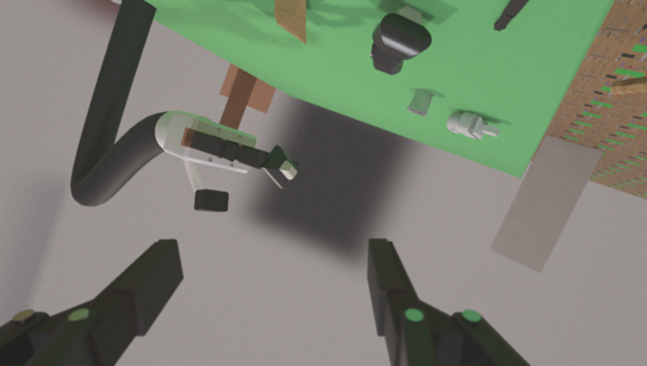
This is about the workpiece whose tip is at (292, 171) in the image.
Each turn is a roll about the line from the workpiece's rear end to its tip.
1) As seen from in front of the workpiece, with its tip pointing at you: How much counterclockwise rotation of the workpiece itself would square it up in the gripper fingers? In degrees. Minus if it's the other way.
26
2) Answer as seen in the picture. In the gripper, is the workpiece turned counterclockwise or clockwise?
clockwise
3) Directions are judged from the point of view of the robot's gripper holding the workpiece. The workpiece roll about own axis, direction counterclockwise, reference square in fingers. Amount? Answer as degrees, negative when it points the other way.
26
